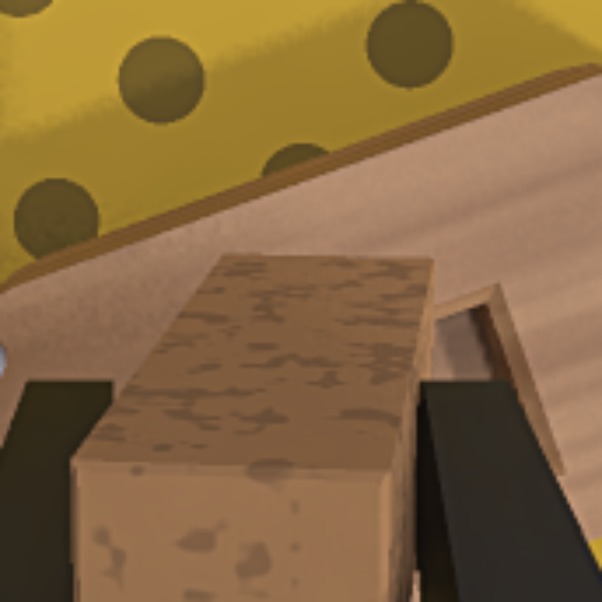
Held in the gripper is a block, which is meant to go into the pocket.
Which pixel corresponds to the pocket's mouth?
(435, 413)
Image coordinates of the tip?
(327, 357)
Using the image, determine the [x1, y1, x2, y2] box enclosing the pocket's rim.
[326, 303, 545, 520]
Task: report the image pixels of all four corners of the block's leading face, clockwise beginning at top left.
(229, 258), (428, 262), (425, 456), (230, 449)
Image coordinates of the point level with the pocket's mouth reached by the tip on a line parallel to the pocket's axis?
(305, 293)
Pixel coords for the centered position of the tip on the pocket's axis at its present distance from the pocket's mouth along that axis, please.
(493, 508)
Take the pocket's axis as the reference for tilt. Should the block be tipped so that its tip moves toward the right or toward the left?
Its tip should move toward the left.
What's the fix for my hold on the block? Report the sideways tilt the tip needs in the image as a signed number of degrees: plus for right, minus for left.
-8°
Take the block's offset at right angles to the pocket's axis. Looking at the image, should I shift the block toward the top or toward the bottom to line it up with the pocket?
Shift it toward the bottom of the image.
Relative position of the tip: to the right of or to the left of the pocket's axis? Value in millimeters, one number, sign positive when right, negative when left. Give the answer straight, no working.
-12.9
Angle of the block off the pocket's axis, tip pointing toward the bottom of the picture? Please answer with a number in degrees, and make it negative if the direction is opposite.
-5
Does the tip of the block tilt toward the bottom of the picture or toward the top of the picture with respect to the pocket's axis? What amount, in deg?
5° up
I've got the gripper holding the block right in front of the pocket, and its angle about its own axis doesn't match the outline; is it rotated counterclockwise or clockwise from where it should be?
It's rotated 20° clockwise from where it should be.
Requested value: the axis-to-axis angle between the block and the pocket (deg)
9
